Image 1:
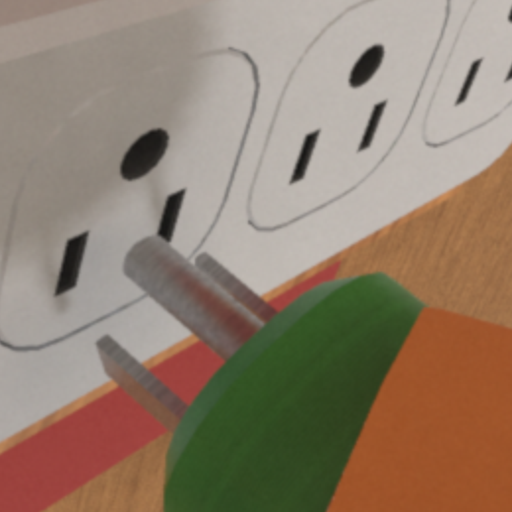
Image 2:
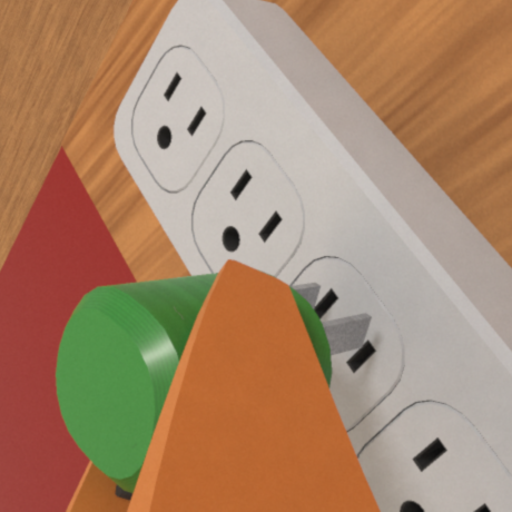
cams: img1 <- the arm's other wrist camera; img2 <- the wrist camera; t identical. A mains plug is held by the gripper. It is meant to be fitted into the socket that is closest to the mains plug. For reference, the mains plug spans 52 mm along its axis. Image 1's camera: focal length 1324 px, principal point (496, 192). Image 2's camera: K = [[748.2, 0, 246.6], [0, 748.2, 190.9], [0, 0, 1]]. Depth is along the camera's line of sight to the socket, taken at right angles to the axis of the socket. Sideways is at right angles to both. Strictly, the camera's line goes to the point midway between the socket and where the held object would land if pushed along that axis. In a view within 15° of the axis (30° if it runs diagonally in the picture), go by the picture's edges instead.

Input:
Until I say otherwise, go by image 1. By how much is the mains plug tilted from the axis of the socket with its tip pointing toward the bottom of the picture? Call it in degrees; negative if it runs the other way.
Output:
0
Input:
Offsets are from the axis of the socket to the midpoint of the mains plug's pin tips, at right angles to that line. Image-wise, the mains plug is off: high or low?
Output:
Low
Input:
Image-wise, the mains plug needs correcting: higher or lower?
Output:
Higher
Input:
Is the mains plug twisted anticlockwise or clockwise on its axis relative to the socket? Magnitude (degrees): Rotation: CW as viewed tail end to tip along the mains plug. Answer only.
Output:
Anticlockwise, 24°
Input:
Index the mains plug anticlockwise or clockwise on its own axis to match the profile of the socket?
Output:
Clockwise
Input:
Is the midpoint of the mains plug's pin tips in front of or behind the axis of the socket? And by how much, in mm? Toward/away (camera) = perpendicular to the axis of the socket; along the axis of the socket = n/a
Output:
Behind, 3.4 mm
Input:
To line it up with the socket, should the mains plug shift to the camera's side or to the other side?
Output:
the camera's side
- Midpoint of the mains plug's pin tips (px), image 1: (146, 284)
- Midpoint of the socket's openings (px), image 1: (132, 201)
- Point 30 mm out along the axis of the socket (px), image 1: (361, 392)
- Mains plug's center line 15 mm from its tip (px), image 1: (257, 378)
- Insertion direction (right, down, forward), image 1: [-0.77, -0.57, 0.30]
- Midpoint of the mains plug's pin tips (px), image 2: (331, 337)
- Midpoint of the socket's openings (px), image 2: (328, 345)
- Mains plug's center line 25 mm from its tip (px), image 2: (237, 359)
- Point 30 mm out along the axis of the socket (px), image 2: (217, 372)
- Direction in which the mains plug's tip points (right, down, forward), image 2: [0.71, -0.01, 0.70]
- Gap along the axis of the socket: 5.4 mm
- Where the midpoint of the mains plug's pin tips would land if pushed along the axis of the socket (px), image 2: (349, 333)
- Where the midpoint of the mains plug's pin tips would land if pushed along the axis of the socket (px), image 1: (109, 252)
